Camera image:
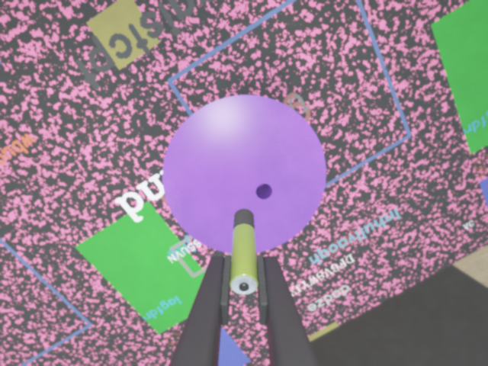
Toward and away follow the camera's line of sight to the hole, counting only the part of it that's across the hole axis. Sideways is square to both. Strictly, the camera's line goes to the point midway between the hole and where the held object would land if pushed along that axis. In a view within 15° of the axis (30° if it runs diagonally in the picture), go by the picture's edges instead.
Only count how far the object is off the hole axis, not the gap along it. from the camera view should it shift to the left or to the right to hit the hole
to the right

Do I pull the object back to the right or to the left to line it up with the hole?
right

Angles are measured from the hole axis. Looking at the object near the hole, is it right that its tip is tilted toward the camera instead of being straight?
Yes

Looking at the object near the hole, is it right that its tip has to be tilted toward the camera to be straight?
No

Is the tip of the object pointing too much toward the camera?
Yes

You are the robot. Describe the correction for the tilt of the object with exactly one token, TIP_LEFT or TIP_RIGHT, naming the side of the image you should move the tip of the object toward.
TIP_LEFT

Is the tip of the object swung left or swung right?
It's swung right.

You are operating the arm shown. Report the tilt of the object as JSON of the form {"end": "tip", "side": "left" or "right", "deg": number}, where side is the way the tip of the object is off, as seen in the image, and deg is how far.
{"end": "tip", "side": "right", "deg": 8}
